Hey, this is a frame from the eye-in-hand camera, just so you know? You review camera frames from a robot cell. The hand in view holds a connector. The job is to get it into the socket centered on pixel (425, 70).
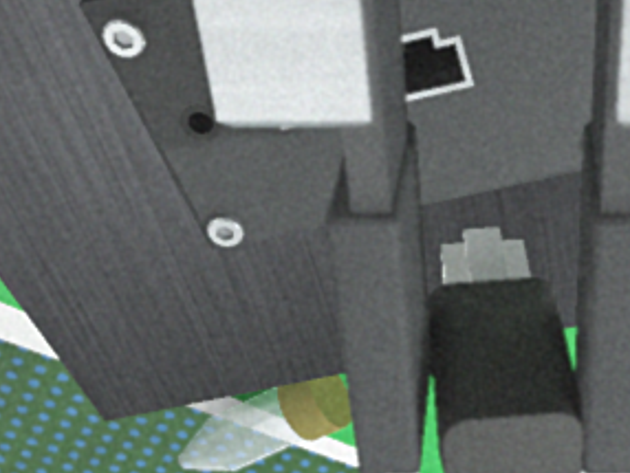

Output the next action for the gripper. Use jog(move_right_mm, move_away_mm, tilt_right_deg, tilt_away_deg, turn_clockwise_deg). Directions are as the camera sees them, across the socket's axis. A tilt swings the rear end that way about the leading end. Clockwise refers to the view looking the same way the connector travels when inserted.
jog(-8.4, -9.5, -3, 5, -13)

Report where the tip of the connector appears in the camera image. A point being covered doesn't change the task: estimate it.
(482, 260)

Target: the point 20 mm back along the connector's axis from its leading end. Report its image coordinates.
(495, 343)

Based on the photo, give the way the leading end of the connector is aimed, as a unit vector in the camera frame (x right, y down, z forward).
[-0.12, -0.63, 0.77]

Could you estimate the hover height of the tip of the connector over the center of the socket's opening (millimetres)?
38 mm

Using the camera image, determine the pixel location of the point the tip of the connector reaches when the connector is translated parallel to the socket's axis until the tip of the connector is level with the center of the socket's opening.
(476, 122)

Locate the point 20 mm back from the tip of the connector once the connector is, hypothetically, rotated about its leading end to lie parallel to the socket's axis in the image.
(486, 354)

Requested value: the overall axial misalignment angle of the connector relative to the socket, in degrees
6 degrees
